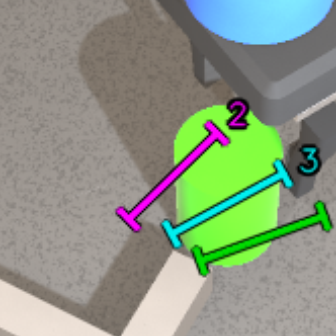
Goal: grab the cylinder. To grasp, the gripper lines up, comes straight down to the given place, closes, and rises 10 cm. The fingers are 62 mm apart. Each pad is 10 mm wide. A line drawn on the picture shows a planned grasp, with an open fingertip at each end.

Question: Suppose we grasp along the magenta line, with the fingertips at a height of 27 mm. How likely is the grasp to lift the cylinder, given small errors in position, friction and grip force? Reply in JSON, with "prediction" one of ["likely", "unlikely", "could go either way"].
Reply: {"prediction": "unlikely"}
